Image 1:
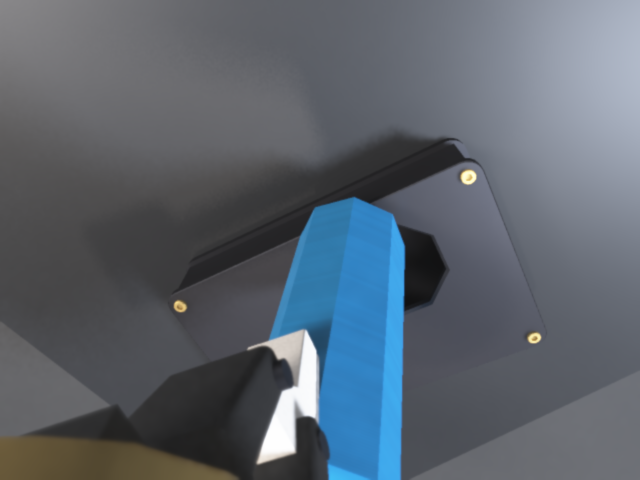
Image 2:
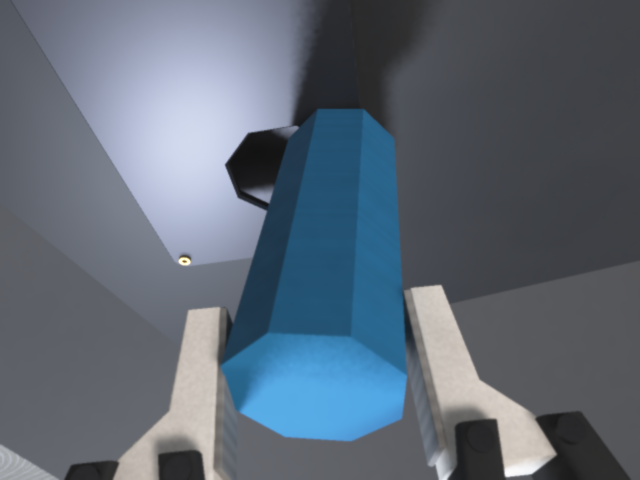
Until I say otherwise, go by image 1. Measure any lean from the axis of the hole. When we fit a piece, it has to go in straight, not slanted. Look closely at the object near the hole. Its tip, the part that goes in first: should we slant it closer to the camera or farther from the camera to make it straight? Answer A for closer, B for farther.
B

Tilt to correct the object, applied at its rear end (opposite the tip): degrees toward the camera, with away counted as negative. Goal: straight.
9°

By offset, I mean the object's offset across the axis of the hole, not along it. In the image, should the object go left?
No

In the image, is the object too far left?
Yes

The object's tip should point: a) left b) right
a

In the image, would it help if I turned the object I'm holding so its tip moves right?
No

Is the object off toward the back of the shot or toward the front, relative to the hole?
Toward the front

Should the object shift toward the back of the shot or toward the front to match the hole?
Toward the back

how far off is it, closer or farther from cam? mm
closer, 17.2 mm
